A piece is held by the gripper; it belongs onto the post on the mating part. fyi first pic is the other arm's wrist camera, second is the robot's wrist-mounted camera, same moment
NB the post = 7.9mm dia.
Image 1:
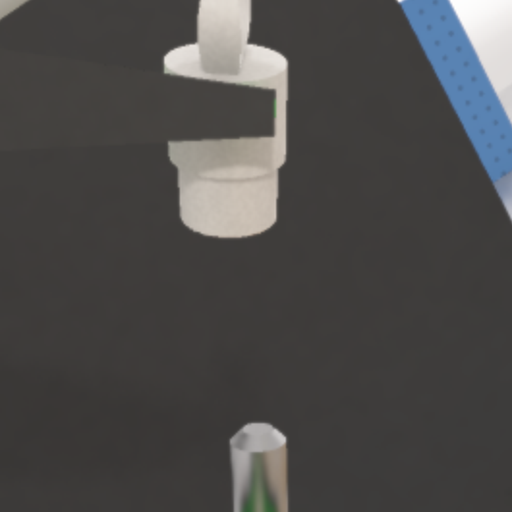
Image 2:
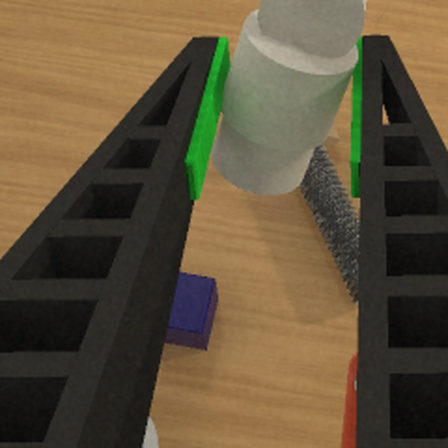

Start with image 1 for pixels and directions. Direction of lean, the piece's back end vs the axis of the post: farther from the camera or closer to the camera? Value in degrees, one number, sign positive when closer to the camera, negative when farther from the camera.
15
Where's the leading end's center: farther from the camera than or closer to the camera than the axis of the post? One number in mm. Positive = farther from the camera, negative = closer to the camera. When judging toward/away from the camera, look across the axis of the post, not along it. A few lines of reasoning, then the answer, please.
Image 1: leading end at (228, 216), post at (257, 428)
Image 2: leading end at (257, 163), post at (396, 272)
Let g be the gap along the axis, d the offset away from image 1's camera, and s the offset to the right in image 1
s ≈ -2.8 mm
In image 1 it looks 32.1 mm out along the axis: 0.92 g + 0.39 d = 32.1
In image 2 it looks -22.6 mm across the axis (right is positive): -0.99 d - 0.16 s = -22.6
Solving: g = 25.0 mm, d = 23.3 mm
Answer: 23.3
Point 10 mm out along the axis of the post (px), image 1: (254, 361)
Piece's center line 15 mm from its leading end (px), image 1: (226, 118)
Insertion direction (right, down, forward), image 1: [0.00, 0.91, 0.42]
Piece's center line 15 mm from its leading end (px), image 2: (286, 84)
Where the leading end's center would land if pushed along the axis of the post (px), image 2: (254, 282)
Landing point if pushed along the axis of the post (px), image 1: (236, 373)
